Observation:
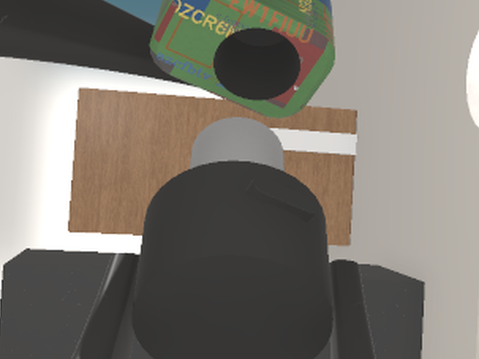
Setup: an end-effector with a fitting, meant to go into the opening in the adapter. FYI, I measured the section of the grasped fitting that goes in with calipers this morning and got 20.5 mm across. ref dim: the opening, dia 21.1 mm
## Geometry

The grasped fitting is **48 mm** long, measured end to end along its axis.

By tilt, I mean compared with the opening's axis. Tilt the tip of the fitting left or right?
Right

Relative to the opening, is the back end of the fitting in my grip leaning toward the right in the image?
Yes

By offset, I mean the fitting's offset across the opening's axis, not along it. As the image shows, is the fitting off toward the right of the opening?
No

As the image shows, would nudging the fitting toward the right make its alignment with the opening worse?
No

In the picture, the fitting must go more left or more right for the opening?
More right

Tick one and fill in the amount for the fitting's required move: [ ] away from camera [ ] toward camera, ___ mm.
Toward camera, 7.8 mm

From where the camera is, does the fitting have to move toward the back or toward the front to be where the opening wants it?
front

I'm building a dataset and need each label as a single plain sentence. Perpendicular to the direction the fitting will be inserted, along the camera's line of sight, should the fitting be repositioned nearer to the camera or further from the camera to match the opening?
It should be repositioned nearer to the camera.

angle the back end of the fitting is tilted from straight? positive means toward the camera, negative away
+3.1°

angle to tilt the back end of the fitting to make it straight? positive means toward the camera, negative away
-3.1°

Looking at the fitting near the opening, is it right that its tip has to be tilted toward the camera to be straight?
Yes
